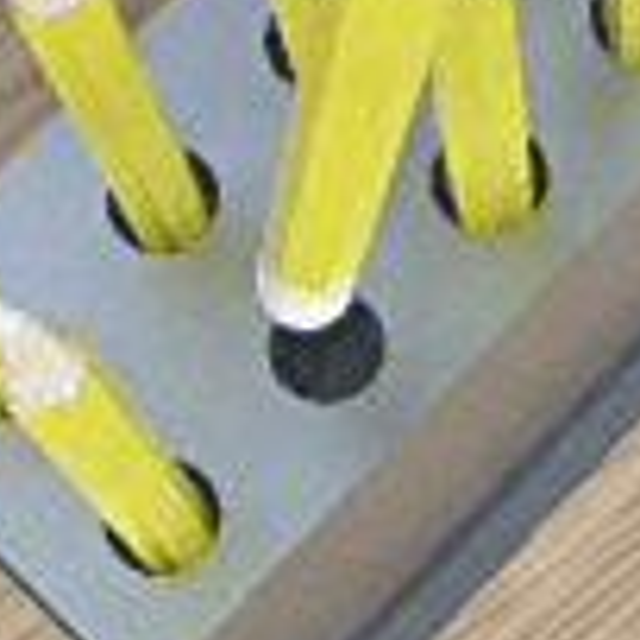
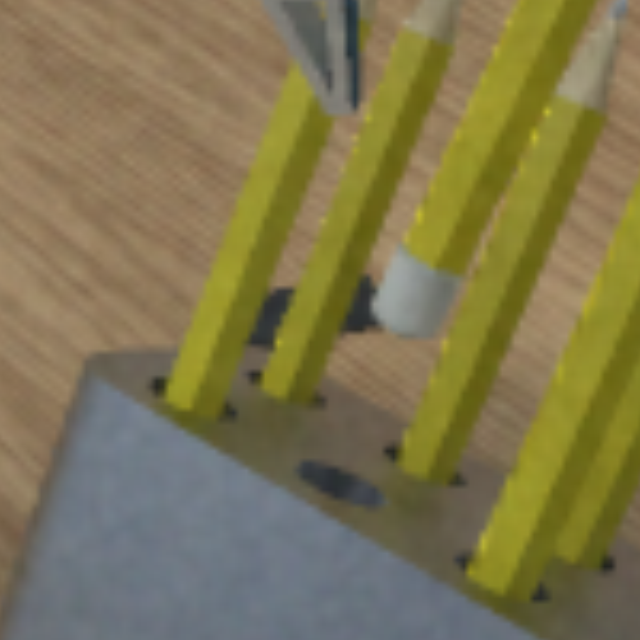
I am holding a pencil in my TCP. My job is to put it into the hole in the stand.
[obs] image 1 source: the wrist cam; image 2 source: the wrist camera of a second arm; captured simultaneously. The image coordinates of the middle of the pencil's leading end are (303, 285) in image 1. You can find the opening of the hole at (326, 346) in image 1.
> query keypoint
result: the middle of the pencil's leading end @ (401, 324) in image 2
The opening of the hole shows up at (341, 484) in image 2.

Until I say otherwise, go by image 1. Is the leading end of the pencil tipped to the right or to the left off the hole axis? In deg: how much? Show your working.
Leading end at (303, 285)
50 mm back along its center line: (348, 120)
If it were straight, that would be at (234, 110)
The difference has a component of 102.2 px to the right
At about 11.01 px/mm, that's 102.2 / 11.01 = 9.3 mm
Its tail end leans asin(9.3 / 50) = 11° that way, so its leading end points to the left
Answer: left, 11°

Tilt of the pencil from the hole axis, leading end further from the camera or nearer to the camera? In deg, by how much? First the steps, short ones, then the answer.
Leading end at (303, 285)
50 mm back along its center line: (348, 120)
If it were straight, that would be at (234, 110)
The difference has a component of 47.2 px nearer to the camera
At about 10.1 px/mm, that's 47.2 / 10.1 = 4.7 mm
Its tail end leans asin(4.7 / 50) = 5° that way, so its leading end points further from the camera
Answer: further, 5°

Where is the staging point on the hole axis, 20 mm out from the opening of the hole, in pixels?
(305, 294)

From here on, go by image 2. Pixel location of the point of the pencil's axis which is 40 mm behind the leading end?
(518, 81)

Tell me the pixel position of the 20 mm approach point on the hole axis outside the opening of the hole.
(391, 363)

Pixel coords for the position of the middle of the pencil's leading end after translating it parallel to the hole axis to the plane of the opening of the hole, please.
(335, 484)

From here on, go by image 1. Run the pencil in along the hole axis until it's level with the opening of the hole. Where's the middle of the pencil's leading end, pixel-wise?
(330, 354)

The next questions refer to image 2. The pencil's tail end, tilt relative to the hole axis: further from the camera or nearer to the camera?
nearer

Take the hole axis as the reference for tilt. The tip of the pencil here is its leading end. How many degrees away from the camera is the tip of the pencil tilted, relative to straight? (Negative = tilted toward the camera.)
12°

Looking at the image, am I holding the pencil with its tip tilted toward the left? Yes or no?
Yes

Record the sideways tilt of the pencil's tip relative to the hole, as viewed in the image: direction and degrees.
Left, 3°
